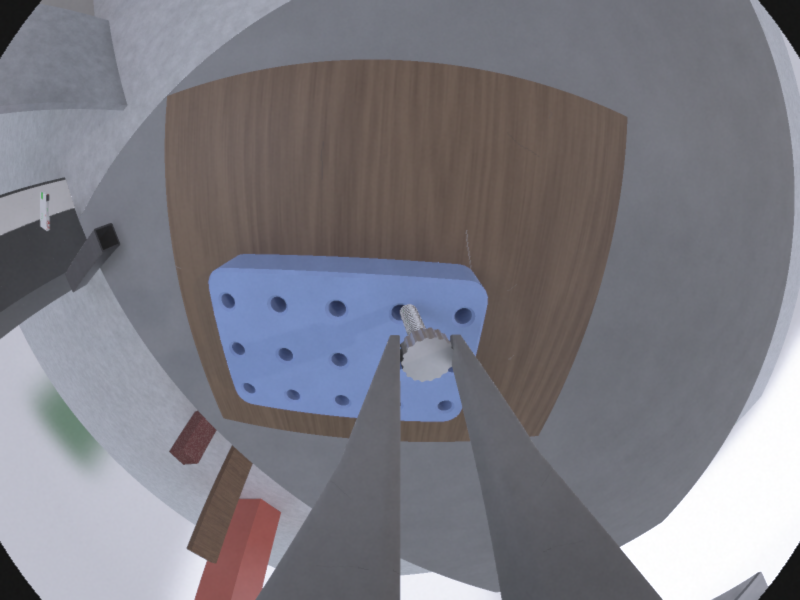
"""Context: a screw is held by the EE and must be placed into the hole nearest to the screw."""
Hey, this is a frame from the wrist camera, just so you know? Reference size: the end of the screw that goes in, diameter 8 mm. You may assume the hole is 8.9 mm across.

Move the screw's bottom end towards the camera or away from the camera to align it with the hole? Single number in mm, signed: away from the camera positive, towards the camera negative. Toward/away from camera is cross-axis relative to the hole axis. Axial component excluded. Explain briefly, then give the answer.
Tip at [408, 311], hole at [400, 313]
Gap along the axis ≈ 4.9 mm
Pushed straight in, it lands at [408, 306]
Its miss has a component of 6.8 px towards the camera
Scale that way ≈ 1.89 px/mm
Offset = 6.8 / 1.89 = 3.6 mm
Answer: 3.6
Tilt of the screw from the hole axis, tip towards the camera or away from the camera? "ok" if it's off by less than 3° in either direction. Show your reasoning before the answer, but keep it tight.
Tip at [408, 311]
30 mm back along its center line: [423, 348]
If it were straight, that would be at [410, 348]
The difference has a component of 0.8 px away from the camera
At about 2.25 px/mm, that's 0.8 / 2.25 = 0.4 mm
Its back end leans asin(0.4 / 30) = 1° that way, so its tip points towards the camera
Answer: ok
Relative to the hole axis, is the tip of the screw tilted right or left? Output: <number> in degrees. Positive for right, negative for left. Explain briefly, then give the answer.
Tip at [408, 311]
30 mm back along its center line: [423, 348]
If it were straight, that would be at [410, 348]
The difference has a component of 13.3 px right
At about 2.73 px/mm, that's 13.3 / 2.73 = 4.9 mm
Its back end leans asin(4.9 / 30) = 9° that way, so its tip points left
Answer: -9
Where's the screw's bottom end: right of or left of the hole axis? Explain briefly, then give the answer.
Tip at [408, 311], hole at [400, 313]
Gap along the axis ≈ 4.9 mm
Pushed straight in, it lands at [408, 306]
Its miss has a component of 7.7 px right
Scale that way ≈ 2.11 px/mm
Offset = 7.7 / 2.11 = 3.6 mm
Answer: right
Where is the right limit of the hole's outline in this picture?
[409, 313]
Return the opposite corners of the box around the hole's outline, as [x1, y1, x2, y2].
[391, 305, 409, 322]
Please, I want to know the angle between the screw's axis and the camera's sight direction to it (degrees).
29
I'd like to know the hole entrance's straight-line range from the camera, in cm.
13.8 cm
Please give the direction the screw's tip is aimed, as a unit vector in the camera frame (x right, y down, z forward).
[-0.16, -0.42, 0.89]
